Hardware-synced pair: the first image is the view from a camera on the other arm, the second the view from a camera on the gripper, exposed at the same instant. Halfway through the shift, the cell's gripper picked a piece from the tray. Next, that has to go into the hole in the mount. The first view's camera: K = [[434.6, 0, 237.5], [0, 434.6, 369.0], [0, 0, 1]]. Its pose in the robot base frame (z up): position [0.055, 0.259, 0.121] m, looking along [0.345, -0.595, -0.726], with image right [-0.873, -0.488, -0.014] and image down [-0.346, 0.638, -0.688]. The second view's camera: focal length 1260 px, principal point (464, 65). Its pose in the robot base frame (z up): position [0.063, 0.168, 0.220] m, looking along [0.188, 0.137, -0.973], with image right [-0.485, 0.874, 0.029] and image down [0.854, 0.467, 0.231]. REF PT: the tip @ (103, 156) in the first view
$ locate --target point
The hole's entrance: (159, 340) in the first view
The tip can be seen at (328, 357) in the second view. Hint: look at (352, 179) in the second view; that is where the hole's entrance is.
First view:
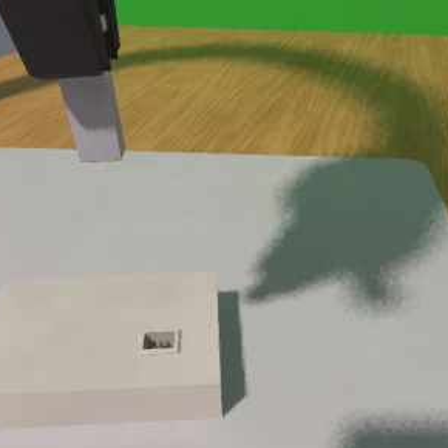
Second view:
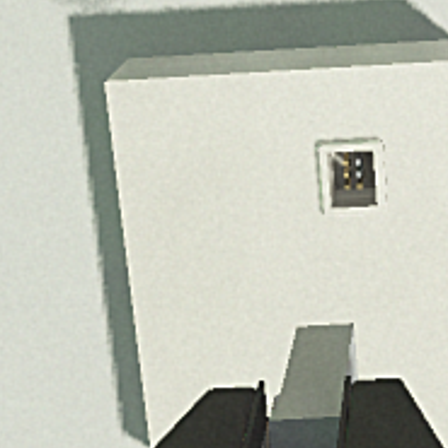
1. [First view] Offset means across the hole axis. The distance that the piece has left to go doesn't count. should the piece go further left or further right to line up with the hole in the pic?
further right
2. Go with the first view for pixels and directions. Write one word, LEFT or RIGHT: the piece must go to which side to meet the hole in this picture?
RIGHT
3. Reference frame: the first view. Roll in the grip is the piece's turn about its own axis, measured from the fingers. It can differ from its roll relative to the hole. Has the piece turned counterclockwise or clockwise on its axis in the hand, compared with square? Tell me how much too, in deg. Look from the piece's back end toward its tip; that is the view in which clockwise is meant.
0 degrees
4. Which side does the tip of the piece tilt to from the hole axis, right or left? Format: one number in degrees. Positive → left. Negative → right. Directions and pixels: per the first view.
0
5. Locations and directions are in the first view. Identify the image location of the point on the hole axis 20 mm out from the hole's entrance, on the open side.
(148, 284)
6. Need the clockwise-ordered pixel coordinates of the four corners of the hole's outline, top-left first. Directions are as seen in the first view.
(144, 332), (175, 331), (173, 347), (142, 349)
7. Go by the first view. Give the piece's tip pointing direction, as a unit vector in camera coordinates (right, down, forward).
[0.02, 0.69, 0.72]
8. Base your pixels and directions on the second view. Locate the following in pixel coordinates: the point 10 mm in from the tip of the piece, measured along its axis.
(320, 400)
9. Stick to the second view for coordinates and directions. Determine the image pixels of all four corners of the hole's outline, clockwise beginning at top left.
(326, 152), (373, 149), (377, 206), (330, 208)
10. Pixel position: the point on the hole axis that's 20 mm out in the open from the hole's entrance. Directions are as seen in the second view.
(343, 225)
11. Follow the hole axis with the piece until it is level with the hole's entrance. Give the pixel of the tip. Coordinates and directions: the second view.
(354, 203)
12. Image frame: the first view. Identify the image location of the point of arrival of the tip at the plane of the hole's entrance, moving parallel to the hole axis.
(146, 340)
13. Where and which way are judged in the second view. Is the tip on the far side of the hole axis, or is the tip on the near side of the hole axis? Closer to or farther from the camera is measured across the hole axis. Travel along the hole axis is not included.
Far side
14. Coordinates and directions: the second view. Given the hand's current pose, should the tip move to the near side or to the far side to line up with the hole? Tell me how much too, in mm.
3.8 mm to the near side
